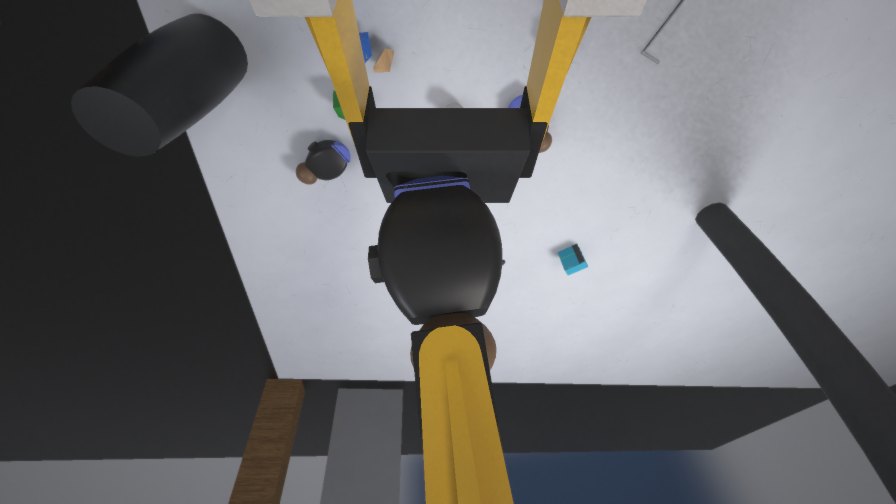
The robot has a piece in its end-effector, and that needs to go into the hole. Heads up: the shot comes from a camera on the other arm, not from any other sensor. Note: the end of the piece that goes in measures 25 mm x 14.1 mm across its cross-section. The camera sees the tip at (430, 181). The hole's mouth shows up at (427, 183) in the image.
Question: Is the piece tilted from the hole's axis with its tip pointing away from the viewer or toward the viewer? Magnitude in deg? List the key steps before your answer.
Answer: Tip at (430, 181)
30 mm back along its center line: (441, 261)
If it were straight, that would be at (429, 263)
The difference has a component of 1.4 px toward the viewer
At about 0.78 px/mm, that's 1.4 / 0.78 = 1.8 mm
Its tail end leans asin(1.8 / 30) = 3° that way, so its tip points away from the viewer
=> away, 3 degrees
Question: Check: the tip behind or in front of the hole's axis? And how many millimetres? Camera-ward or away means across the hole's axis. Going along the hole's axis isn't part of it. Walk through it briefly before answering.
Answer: Tip at (430, 181), hole at (427, 183)
Gap along the axis ≈ 0.9 mm
Pushed straight in, it lands at (430, 179)
Its miss has a component of 4.6 px toward the viewer
Scale that way ≈ 1.33 px/mm
Offset = 4.6 / 1.33 = 3.5 mm
=> in front, 3.5 mm
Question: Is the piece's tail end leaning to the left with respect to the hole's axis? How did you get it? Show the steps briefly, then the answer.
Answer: Tip at (430, 181)
30 mm back along its center line: (441, 261)
If it were straight, that would be at (429, 263)
The difference has a component of 11.8 px to the right
At about 3.07 px/mm, that's 11.8 / 3.07 = 3.8 mm
Its tail end leans asin(3.8 / 30) = 7° that way, so its tip points to the left
=> no
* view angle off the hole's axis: 63 degrees
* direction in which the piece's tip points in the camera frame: [-0.13, -0.93, 0.33]
